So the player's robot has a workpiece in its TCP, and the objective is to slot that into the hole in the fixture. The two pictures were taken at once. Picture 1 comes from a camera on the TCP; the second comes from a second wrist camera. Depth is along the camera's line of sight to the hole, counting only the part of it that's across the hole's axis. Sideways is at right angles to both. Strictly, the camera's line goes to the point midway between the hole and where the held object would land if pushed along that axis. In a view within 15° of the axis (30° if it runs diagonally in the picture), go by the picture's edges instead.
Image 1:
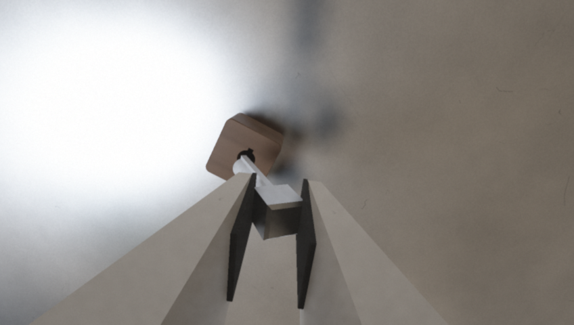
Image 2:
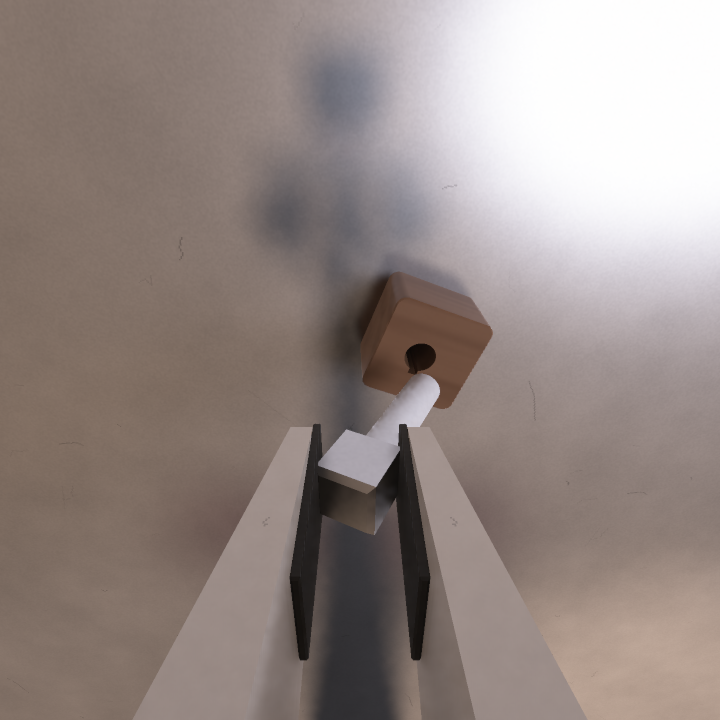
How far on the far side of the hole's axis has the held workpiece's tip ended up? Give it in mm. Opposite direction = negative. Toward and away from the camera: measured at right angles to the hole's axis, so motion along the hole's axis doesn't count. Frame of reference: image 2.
0.4
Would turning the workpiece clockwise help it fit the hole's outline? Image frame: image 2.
Yes.
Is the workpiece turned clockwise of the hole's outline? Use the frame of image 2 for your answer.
No.
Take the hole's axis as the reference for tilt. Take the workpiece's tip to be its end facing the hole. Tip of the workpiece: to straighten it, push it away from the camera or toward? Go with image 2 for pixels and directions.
Toward
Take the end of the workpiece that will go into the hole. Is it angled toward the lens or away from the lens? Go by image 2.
Away from the lens
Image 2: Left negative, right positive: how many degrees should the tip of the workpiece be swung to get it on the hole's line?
-26.6°
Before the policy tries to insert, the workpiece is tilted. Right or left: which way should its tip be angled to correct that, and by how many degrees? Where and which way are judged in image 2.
Left, 26.6 degrees
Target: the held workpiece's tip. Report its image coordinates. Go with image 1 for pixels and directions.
[242, 167]
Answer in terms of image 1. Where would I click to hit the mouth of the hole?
[246, 159]
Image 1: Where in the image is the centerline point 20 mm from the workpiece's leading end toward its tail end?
[260, 190]
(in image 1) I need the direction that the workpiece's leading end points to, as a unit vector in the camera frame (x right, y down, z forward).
[-0.43, -0.36, 0.83]
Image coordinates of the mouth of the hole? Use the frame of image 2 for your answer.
[420, 357]
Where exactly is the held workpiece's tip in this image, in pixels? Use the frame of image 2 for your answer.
[423, 388]
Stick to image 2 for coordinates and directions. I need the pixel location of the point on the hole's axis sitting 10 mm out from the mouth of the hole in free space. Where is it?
[426, 378]
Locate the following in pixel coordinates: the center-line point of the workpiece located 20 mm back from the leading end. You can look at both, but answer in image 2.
[388, 438]
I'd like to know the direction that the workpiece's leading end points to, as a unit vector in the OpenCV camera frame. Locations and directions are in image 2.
[0.45, -0.43, 0.78]
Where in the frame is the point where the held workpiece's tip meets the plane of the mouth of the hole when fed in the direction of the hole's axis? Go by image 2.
[416, 360]
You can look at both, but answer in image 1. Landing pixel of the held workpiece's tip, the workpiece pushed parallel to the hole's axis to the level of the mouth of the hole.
[248, 157]
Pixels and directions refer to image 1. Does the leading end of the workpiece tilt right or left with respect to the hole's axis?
Left
